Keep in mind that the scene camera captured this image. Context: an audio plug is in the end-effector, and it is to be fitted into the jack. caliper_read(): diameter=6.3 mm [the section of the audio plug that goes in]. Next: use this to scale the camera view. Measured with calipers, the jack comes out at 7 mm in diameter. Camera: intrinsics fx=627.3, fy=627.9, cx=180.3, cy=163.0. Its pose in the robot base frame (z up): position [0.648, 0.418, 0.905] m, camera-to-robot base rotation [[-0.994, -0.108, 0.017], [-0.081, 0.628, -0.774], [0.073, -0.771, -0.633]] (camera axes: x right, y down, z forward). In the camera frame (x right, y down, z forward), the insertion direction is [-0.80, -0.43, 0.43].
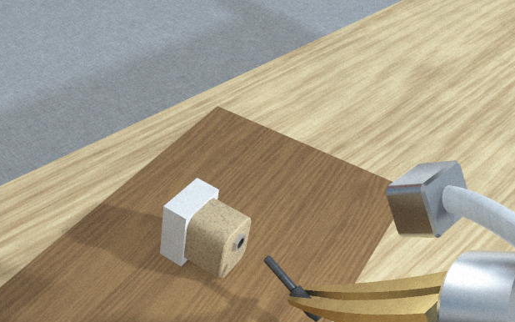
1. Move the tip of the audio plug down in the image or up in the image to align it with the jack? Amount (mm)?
0.0 mm
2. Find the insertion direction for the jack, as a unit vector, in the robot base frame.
[0.85, -0.53, 0.00]
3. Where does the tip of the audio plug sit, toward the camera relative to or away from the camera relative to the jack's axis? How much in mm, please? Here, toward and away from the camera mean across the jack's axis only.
Unclear from this view: probably between 2.0 mm toward and 9.0 mm away. A closer look or another angle would help.
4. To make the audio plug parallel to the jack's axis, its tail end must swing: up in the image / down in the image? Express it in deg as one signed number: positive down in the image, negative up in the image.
-19
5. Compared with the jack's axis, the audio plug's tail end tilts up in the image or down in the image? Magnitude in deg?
down, 19°
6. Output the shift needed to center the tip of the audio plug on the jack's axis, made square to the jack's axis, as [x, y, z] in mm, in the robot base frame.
[0.0, 0.0, 0.0]
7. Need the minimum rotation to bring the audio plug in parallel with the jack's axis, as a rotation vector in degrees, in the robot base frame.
[9, 14, 11]
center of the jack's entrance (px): (240, 243)
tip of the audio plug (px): (266, 257)
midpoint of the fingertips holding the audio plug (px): (294, 295)
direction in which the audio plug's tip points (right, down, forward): [-0.62, -0.71, 0.34]
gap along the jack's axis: 21.9 mm
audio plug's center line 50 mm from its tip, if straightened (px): (328, 293)
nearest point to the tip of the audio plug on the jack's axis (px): (266, 257)
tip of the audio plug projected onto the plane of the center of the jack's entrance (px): (240, 243)
